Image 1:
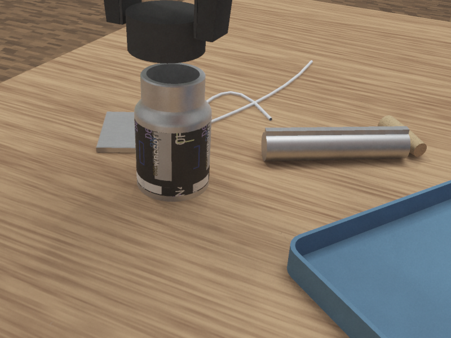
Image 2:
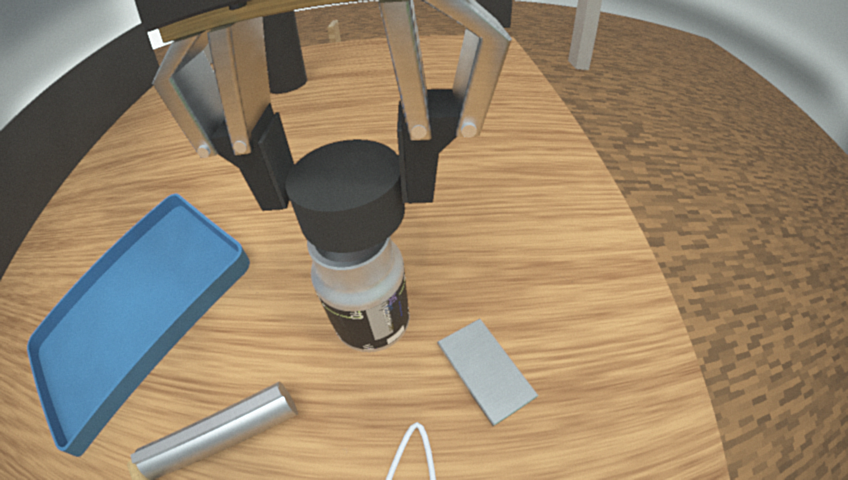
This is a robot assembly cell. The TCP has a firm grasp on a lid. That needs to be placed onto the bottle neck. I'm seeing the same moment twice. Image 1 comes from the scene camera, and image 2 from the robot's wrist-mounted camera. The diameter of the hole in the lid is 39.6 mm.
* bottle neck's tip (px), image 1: (173, 73)
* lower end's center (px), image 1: (166, 49)
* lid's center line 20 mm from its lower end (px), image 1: (166, 14)
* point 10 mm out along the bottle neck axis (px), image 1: (173, 57)
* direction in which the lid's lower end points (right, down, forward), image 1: [-0.05, 0.84, 0.54]
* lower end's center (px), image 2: (351, 212)
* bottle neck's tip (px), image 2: (347, 234)
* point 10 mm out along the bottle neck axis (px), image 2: (343, 218)
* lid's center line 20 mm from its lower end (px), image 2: (343, 173)
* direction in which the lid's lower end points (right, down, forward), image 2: [0.03, 0.67, 0.74]
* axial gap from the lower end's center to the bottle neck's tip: 14 mm
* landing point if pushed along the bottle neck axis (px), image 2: (357, 234)
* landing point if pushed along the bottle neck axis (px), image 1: (166, 71)

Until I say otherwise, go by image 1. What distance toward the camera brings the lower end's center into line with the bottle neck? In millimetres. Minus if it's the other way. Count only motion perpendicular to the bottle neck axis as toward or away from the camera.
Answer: 2

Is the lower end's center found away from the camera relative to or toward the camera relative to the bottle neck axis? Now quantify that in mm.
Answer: away, 2 mm

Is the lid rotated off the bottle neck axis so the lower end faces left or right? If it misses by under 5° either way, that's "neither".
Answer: neither

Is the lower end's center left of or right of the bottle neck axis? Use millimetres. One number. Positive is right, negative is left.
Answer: -4

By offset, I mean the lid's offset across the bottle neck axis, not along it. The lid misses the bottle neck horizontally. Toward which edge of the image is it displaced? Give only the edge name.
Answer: left

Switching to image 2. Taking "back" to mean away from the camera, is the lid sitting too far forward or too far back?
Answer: too far forward

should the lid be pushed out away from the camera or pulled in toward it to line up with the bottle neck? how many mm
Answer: pushed out away from the camera, 1 mm
